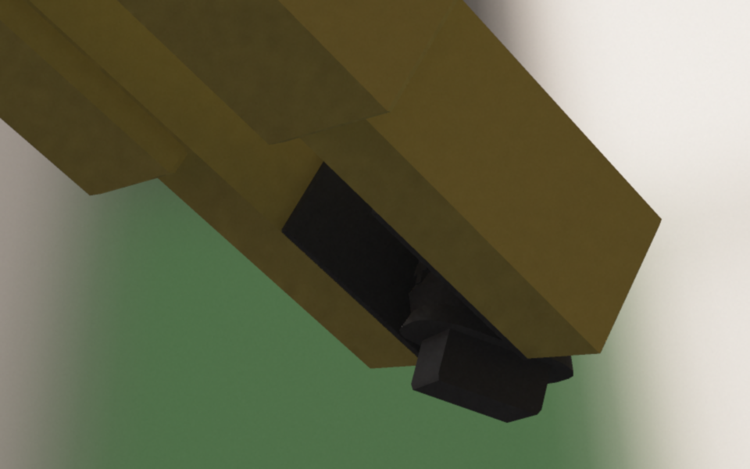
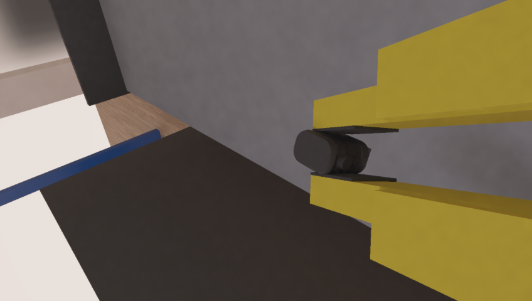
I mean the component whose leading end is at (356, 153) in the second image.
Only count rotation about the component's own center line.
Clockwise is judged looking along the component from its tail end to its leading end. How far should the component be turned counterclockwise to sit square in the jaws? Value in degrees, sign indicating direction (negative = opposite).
19
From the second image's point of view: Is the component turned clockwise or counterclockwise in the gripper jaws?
Clockwise
